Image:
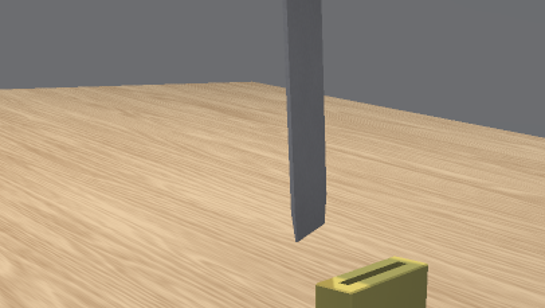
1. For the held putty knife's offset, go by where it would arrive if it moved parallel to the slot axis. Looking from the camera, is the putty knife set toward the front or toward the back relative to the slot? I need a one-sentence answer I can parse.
It is set toward the back.

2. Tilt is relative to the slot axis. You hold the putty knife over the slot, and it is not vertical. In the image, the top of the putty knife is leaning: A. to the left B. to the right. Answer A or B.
A

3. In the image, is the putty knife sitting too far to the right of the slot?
No
